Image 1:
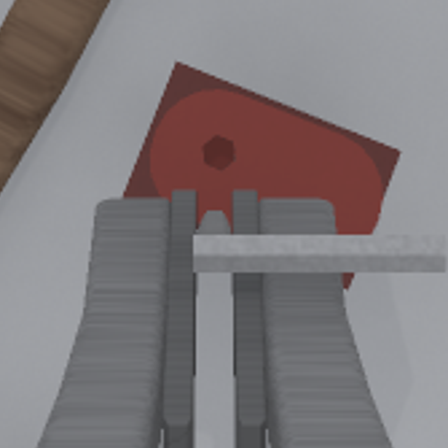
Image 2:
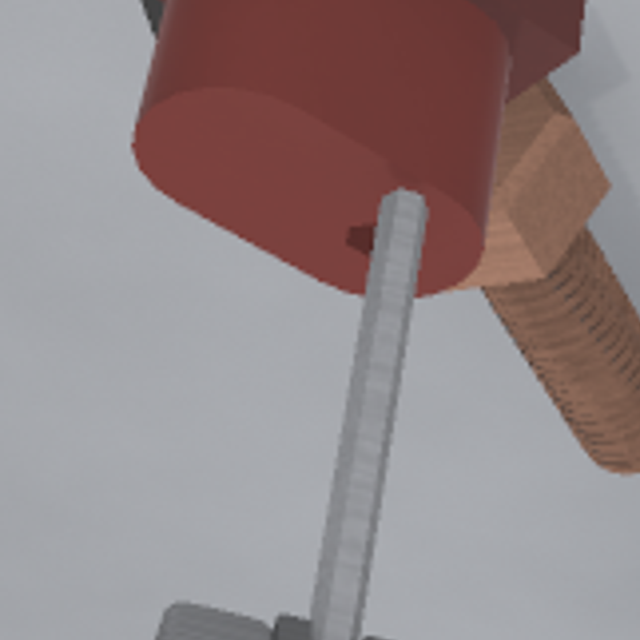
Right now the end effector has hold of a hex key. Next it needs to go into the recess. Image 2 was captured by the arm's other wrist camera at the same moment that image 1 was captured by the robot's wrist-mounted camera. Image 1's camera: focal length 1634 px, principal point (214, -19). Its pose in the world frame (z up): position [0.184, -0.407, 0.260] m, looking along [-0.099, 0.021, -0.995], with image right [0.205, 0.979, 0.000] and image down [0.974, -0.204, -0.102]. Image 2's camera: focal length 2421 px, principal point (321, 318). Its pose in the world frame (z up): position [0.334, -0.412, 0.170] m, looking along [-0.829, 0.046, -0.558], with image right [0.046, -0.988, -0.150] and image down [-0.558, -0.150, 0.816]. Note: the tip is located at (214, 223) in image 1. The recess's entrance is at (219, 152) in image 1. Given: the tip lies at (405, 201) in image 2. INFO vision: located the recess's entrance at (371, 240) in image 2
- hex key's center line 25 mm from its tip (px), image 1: (214, 234)
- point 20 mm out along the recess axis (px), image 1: (219, 153)
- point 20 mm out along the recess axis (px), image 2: (332, 464)
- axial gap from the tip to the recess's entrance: 1.9 mm
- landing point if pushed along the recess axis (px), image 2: (408, 181)
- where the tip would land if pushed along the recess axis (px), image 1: (214, 222)
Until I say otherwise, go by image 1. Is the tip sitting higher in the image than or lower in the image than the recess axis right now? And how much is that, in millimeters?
8.2 mm lower
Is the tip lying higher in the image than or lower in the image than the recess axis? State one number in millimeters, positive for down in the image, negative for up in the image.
+8.2
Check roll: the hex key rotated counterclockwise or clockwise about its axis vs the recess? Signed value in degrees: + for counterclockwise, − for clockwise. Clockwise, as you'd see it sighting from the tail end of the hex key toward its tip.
+22
